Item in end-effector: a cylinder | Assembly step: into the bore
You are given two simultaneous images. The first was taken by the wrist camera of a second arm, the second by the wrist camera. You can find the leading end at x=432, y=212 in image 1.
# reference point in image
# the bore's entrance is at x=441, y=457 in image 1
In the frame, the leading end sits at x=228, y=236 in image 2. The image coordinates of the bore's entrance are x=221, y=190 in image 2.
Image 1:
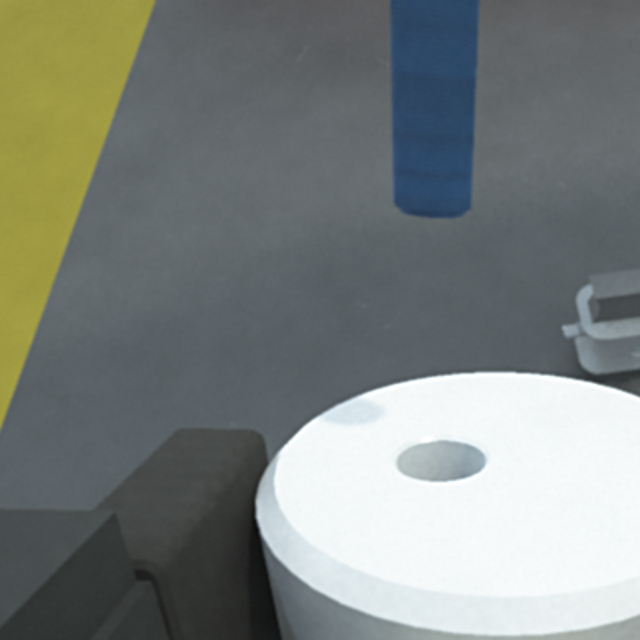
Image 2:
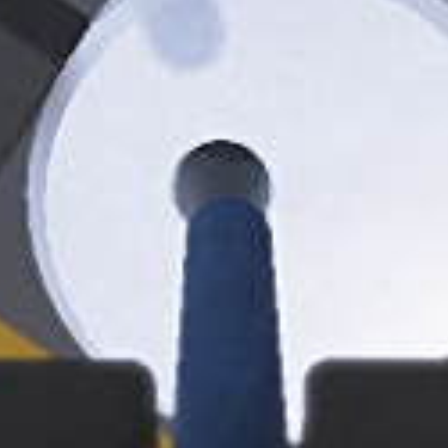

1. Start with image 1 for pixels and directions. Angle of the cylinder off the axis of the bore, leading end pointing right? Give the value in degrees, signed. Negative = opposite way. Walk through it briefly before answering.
Leading end at x=432, y=212
10 mm back along its center line: x=433, y=77
If it were straight, that would be at x=427, y=77
The difference has a component of 6.7 px right
At about 12.75 px/mm, that's 6.7 / 12.75 = 0.5 mm
Its rear end leans asin(0.5 / 10) = 3° that way, so its leading end points left
Answer: -3

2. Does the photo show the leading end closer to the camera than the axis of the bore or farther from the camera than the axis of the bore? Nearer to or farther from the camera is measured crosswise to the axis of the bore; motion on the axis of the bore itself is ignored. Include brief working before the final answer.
Image 1: leading end at x=432, y=212, bore at x=441, y=457
Image 2: leading end at x=228, y=236, bore at x=221, y=190
Let g be the gap along the axis, d the offset away from image 1's camera, and s the offset to the right in image 1
s ≈ 0.0 mm
In image 1 it looks 21.2 mm out along the axis: 0.88 g + 0.48 d = 21.2
In image 2 it looks 3.4 mm out along the axis: 0.29 g - 0.9 d + 0.31 s = 3.4
Solving: g = 22.2 mm, d = 3.4 mm
Answer: farther
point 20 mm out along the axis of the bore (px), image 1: x=433, y=248
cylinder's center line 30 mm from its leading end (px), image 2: x=230, y=407
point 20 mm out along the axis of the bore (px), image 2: x=209, y=262
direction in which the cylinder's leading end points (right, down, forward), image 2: [-0.02, -0.48, 0.88]
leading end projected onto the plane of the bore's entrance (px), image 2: x=239, y=158
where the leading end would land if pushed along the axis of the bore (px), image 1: x=440, y=441
